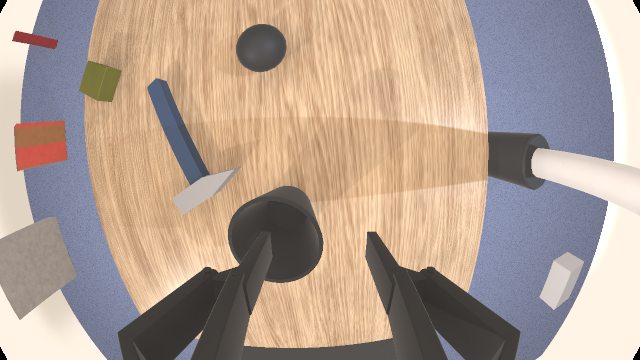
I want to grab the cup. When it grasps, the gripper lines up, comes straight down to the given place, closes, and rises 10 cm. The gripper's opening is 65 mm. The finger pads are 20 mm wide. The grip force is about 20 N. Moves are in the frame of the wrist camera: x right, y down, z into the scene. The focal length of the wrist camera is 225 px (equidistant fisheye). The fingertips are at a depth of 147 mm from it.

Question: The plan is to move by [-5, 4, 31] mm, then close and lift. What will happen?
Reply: It's held firmly, and lifts cleanly.

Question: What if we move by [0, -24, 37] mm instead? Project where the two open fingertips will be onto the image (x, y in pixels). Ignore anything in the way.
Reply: [279, 204] and [358, 204]

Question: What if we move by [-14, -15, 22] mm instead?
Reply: [258, 217] and [342, 218]

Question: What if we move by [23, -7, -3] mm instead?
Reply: [304, 237] and [399, 234]

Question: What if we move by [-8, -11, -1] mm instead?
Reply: [259, 229] and [355, 229]
